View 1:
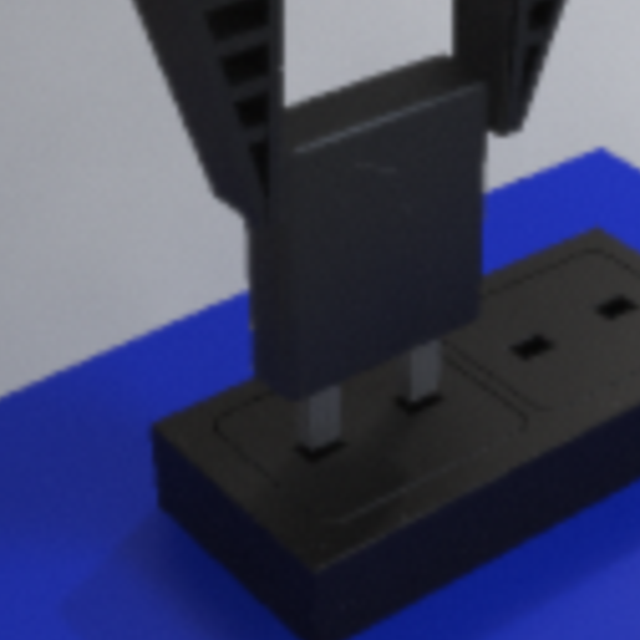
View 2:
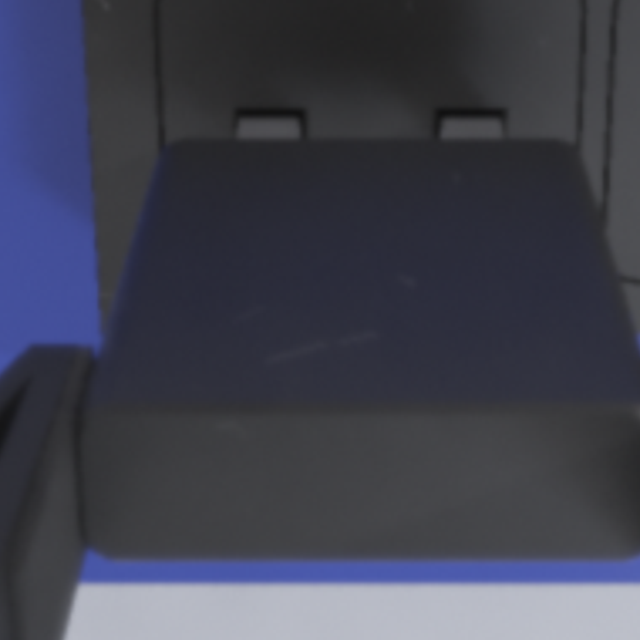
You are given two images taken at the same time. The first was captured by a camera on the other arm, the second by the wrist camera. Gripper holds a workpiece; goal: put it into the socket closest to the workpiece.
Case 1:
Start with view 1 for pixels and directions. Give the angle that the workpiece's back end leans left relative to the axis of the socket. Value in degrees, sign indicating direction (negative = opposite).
0
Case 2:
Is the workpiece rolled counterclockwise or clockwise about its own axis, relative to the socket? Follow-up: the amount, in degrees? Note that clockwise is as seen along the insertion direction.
0°
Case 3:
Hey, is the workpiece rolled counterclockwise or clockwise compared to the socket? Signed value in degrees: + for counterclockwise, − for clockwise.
0
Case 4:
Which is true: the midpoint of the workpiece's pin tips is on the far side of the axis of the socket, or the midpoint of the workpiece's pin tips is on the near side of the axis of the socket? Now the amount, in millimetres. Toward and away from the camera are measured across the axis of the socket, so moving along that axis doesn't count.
0 mm
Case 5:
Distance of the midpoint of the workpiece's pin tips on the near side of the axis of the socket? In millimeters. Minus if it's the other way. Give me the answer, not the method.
0
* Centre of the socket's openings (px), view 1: (370, 422)
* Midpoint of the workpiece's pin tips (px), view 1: (369, 416)
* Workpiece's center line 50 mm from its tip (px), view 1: (367, 172)
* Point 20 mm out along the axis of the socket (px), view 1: (369, 330)
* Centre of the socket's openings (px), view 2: (370, 132)
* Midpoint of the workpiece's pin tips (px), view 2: (370, 134)
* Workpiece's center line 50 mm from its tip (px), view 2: (370, 385)
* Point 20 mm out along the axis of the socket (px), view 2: (369, 213)
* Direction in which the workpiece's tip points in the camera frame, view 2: [0.00, -0.30, 0.95]
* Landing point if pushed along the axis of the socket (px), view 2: (370, 130)
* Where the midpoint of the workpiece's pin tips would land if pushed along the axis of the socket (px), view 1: (369, 421)
